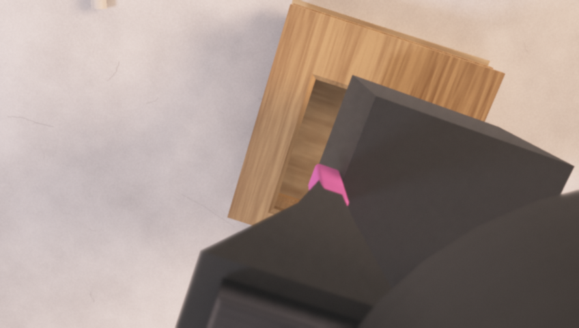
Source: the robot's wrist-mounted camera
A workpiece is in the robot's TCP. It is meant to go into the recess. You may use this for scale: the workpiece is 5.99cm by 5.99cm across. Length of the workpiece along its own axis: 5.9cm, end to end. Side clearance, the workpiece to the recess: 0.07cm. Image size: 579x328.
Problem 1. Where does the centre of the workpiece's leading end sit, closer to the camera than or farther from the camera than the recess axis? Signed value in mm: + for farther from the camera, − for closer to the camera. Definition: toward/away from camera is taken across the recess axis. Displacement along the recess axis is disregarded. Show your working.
Leading end at (396, 172), recess at (361, 169)
Gap along the axis ≈ 21.5 mm
Pushed straight in, it lands at (391, 157)
Its miss has a component of 4.3 px closer to the camera
Scale that way ≈ 2.22 px/mm
Offset = 4.3 / 2.22 = 1.9 mm
So: -1.9
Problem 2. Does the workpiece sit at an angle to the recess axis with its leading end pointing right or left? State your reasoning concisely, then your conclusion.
Leading end at (396, 172)
50 mm back along its center line: (427, 217)
If it were straight, that would be at (414, 223)
The difference has a component of 14.2 px right
At about 3.34 px/mm, that's 14.2 / 3.34 = 4.3 mm
Its back end leans asin(4.3 / 50) = 5° that way, so its leading end points left
So: Left
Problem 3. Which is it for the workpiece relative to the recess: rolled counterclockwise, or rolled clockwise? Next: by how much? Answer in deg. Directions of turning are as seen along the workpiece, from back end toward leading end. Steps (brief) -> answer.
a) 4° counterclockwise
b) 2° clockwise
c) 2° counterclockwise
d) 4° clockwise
Across its leading end, its midline runs from (368, 240) to (426, 100)
Matched to the recess, that would run from (371, 241) to (423, 100)
So it's rolled about 2° clockwise
So: b
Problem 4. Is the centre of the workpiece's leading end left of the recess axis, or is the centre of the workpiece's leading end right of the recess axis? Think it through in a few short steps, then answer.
Leading end at (396, 172), recess at (361, 169)
Gap along the axis ≈ 21.5 mm
Pushed straight in, it lands at (391, 157)
Its miss has a component of 32.0 px right
Scale that way ≈ 2.35 px/mm
Offset = 32.0 / 2.35 = 13.6 mm
So: Right
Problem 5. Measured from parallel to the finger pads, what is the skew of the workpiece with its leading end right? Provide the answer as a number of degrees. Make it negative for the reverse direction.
0
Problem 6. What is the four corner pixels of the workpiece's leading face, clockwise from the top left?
(352, 74), (498, 126), (436, 262), (298, 217)
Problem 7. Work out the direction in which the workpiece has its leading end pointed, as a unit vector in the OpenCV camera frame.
[0.00, -0.25, 0.97]
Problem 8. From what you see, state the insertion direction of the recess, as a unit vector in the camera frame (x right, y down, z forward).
[0.08, -0.29, 0.95]
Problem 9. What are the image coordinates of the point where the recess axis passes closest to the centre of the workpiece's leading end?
(363, 185)
